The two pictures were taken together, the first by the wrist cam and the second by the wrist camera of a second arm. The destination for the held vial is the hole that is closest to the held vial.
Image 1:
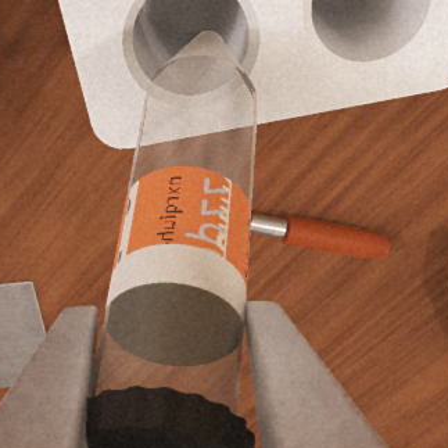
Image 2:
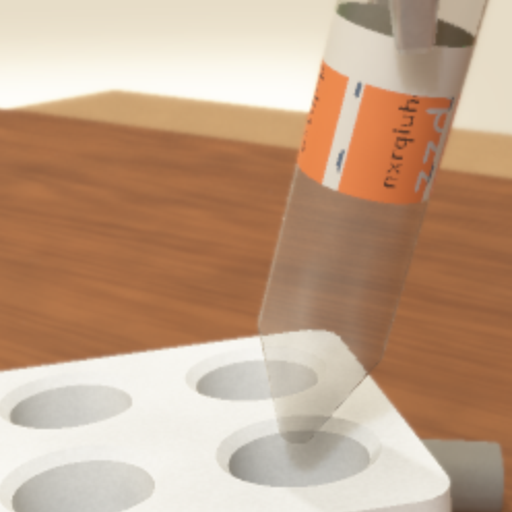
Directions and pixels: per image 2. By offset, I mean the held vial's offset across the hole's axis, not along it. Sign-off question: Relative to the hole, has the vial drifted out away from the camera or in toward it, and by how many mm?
Out away from the camera, 3.4 mm

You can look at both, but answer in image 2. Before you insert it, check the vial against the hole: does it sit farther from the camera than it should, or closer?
Farther

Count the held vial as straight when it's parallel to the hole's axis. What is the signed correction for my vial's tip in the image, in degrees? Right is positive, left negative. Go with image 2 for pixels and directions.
17°

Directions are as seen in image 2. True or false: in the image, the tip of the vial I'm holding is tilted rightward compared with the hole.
False

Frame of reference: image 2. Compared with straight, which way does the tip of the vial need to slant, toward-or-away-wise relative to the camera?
Toward the camera

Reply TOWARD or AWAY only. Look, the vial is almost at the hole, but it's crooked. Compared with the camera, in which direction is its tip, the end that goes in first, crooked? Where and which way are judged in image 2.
AWAY
